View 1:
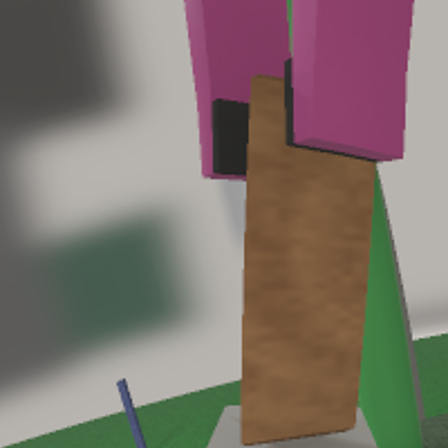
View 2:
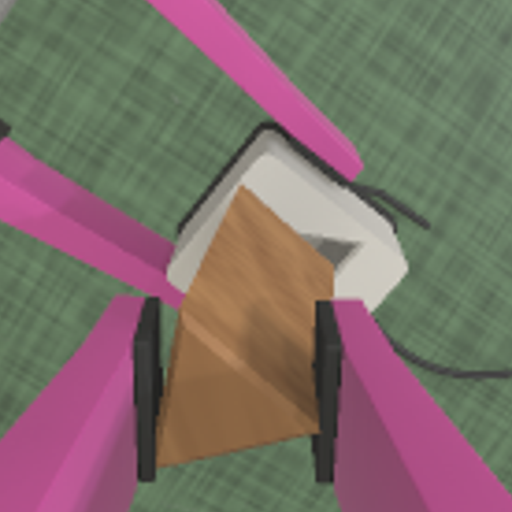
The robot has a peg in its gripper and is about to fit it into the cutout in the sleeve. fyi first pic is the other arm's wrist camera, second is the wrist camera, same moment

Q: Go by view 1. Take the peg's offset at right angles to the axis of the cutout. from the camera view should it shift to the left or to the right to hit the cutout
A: to the right
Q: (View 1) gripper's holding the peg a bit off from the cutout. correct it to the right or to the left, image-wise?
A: to the right
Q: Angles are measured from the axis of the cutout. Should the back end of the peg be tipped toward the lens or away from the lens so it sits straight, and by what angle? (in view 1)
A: Away from the lens, 3°
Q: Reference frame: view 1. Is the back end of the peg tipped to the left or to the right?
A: right
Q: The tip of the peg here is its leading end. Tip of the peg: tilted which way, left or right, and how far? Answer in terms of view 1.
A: 2° to the left
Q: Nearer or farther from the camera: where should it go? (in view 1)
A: farther
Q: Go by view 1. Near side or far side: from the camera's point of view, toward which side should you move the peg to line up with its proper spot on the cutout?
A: Far side
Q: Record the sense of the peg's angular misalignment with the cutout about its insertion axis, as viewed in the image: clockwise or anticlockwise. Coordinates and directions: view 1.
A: clockwise
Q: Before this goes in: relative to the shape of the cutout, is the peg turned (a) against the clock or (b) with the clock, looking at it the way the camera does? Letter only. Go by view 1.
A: b
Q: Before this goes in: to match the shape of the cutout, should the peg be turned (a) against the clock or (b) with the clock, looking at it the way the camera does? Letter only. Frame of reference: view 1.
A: a
